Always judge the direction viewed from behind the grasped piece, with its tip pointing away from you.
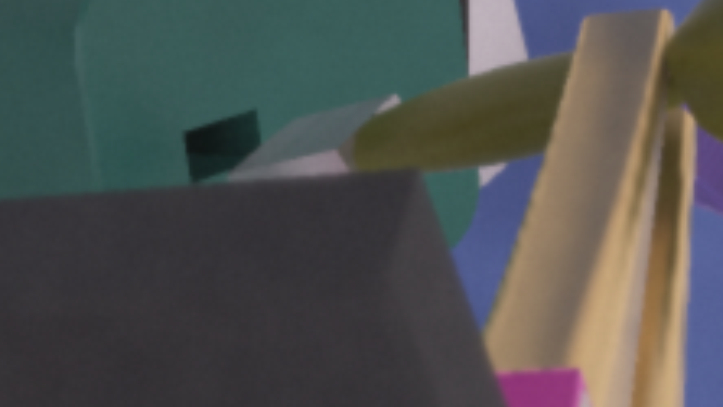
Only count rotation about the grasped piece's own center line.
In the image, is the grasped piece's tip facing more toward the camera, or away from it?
away
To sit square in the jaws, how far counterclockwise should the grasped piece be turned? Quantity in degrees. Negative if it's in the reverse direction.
9
